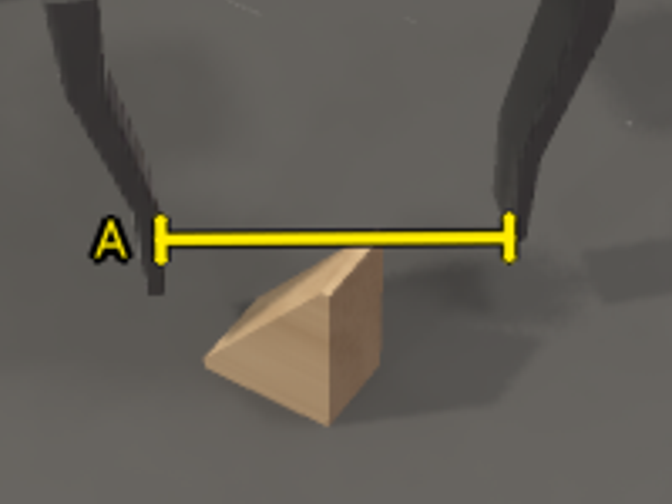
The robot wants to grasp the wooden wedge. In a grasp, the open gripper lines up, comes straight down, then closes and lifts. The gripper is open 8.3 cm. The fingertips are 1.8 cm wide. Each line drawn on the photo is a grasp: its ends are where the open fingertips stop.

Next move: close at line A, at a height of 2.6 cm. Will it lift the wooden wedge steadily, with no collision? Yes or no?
No
